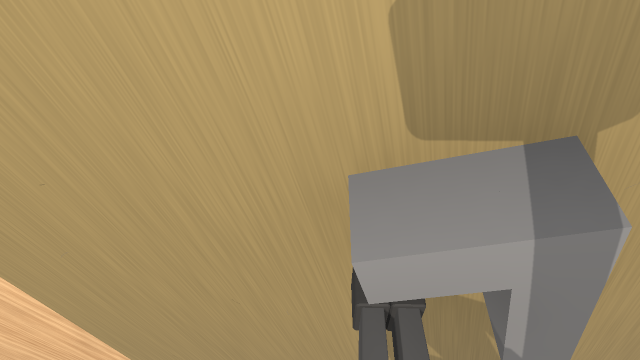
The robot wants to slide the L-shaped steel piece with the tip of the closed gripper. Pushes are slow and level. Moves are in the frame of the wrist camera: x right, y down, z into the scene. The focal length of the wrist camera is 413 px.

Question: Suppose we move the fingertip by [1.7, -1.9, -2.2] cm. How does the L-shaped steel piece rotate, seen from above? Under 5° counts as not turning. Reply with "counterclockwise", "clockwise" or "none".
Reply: clockwise
